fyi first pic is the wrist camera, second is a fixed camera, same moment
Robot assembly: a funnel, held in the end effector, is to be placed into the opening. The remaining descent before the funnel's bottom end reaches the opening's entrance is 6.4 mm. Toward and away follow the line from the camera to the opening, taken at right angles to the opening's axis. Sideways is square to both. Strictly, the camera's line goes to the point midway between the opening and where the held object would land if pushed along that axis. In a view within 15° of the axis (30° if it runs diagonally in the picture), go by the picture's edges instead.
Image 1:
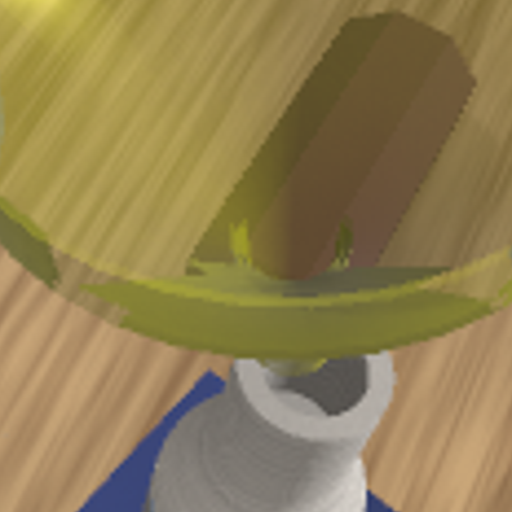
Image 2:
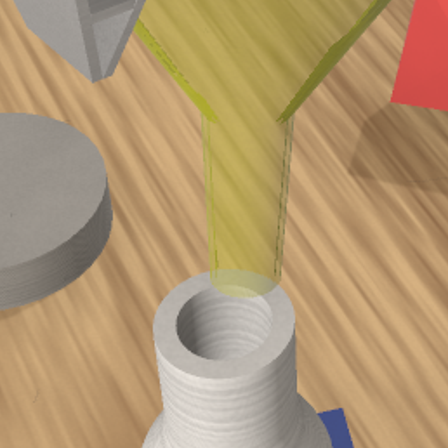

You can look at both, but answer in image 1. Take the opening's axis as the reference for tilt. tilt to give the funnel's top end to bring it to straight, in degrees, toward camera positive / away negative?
-10.6°

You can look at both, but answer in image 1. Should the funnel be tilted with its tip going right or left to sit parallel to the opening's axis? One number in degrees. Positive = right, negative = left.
-8.4
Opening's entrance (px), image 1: (316, 368)
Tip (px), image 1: (291, 339)
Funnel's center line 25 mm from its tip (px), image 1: (291, 251)
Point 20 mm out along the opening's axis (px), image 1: (353, 290)
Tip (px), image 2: (245, 276)
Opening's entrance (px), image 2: (224, 321)
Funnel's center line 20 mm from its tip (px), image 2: (247, 162)
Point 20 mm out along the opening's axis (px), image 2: (217, 231)
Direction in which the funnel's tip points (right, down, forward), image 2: [-0.10, 0.88, 0.47]
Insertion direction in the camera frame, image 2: [-0.08, 0.74, 0.66]
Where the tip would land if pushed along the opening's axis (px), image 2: (247, 304)
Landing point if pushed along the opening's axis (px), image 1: (281, 363)
